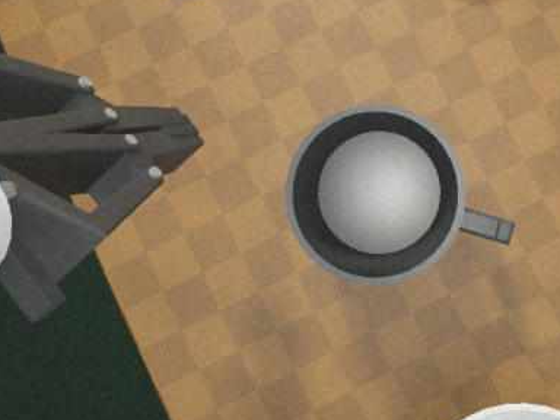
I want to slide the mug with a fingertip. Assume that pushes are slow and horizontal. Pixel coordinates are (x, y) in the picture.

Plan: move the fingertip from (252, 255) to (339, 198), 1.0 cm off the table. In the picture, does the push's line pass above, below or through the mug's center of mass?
Above it

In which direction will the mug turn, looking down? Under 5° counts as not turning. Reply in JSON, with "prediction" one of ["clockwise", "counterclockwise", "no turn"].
{"prediction": "clockwise"}
